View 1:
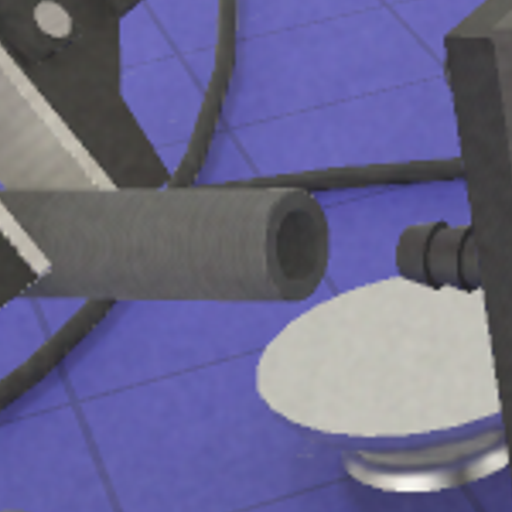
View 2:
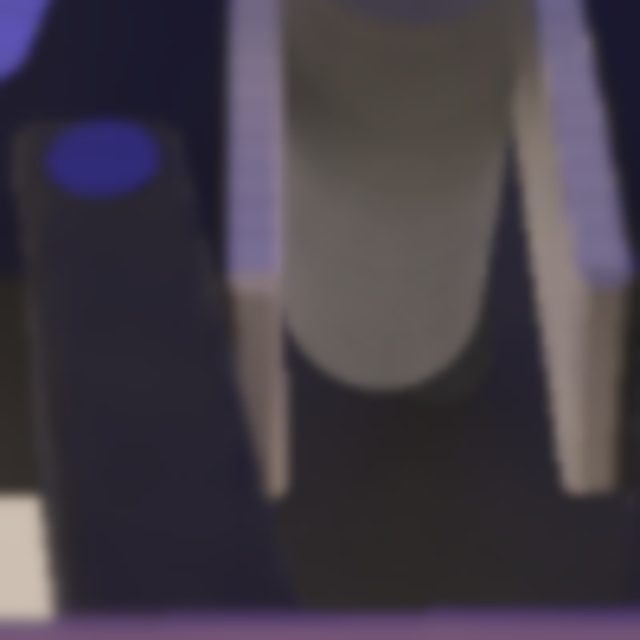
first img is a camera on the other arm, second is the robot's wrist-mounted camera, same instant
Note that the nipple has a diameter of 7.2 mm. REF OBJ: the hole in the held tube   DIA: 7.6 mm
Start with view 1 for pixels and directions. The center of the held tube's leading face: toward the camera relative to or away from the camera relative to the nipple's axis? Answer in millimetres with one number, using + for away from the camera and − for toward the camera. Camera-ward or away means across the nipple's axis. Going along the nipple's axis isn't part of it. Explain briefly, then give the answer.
View 1: leading end at (298, 245), nipple at (408, 252)
View 2: leading end at (380, 286), nipple at (438, 297)
Let g be the gap along the axis, d the offset away from view 1's camera, and s the offset downward in view 1
s ≈ 0.3 mm
In view 1 it looks 11.4 mm out along the axis: 0.88 g - 0.47 d = 11.4
In view 2 it looks -3.4 mm across the axis (right is positive): 0.84 d - 0.55 s = -3.4
Solving: g = 10.9 mm, d = -3.9 mm
Answer: -3.9
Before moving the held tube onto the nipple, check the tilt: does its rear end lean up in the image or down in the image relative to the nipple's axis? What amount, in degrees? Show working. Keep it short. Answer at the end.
Leading end at (298, 245)
30 mm back along its center line: (71, 244)
If it were straight, that would be at (56, 223)
The difference has a component of 19.2 px down in the image
At about 9.21 px/mm, that's 19.2 / 9.21 = 2.1 mm
Its rear end leans asin(2.1 / 30) = 4° that way, so its leading end points up in the image
Answer: down, 4°
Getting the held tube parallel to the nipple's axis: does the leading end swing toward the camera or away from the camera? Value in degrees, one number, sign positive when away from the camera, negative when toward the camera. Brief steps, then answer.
Leading end at (298, 245)
30 mm back along its center line: (71, 244)
If it were straight, that would be at (56, 223)
The difference has a component of 16.4 px away from the camera
At about 5.58 px/mm, that's 16.4 / 5.58 = 2.9 mm
Its rear end leans asin(2.9 / 30) = 6° that way, so its leading end points toward the camera
Answer: 6
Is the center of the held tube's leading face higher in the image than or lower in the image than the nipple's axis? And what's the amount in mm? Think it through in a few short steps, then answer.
Leading end at (298, 245), nipple at (408, 252)
Gap along the axis ≈ 10.9 mm
Pushed straight on, it lands at (390, 253)
Its miss has a component of 2.8 px down in the image
Scale that way ≈ 9.66 px/mm
Offset = 2.8 / 9.66 = 0.3 mm
Answer: lower, 0.3 mm
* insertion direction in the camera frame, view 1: [0.94, 0.06, -0.32]
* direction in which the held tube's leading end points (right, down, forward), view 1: [0.91, -0.02, -0.41]
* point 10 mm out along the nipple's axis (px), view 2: (438, 259)
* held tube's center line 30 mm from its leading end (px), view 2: (397, 82)
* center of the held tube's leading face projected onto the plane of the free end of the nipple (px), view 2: (383, 326)
